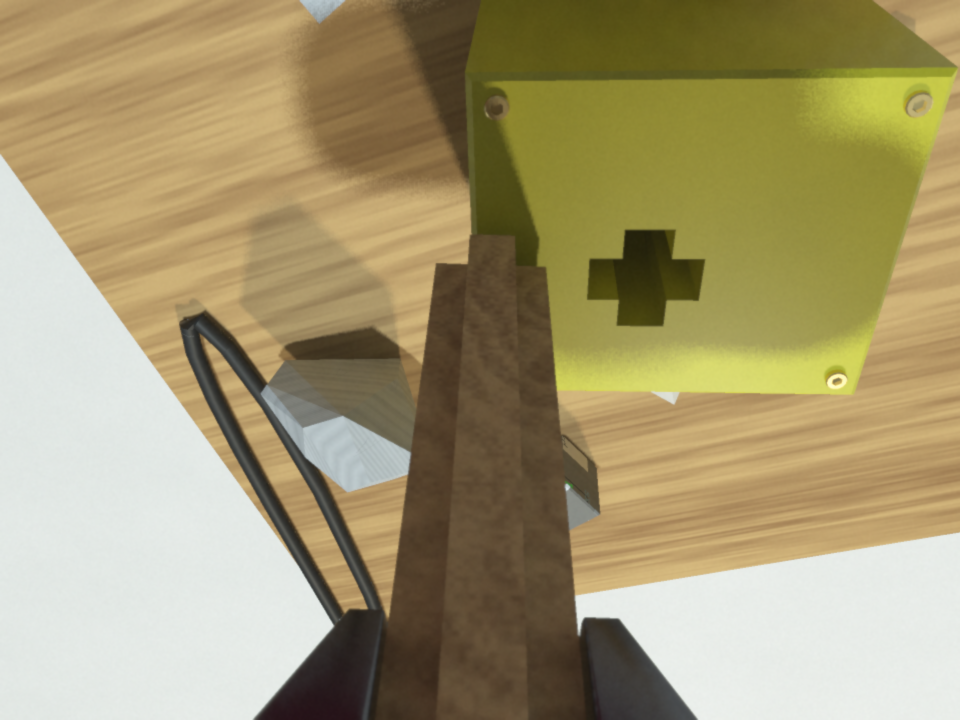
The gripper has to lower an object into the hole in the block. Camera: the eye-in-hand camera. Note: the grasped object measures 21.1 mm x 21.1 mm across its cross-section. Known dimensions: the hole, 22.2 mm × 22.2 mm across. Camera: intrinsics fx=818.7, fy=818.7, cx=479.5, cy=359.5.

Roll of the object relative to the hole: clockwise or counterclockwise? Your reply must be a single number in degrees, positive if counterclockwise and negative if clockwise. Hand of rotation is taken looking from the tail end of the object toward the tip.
-3

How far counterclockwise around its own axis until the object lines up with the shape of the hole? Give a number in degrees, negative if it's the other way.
3

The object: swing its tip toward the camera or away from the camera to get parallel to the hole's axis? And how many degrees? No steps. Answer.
toward, 1 degree

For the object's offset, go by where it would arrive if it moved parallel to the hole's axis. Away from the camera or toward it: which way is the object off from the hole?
toward

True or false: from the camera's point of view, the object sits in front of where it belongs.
True

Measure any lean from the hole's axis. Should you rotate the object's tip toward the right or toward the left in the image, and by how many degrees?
Toward the right, 2°

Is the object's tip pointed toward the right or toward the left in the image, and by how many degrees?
Toward the left, 2°

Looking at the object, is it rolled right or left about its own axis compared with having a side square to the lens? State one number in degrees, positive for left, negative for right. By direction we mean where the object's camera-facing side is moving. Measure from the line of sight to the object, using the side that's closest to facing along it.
-1

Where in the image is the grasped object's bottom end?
(490, 282)

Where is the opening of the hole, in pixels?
(644, 279)

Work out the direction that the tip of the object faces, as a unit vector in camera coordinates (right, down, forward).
[0.02, -0.59, 0.81]

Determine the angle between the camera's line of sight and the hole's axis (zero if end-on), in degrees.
32 degrees

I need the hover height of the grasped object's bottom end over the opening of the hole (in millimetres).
4 mm

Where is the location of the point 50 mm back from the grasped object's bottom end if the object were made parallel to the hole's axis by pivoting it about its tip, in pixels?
(473, 463)

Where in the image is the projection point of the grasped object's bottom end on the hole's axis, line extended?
(646, 289)
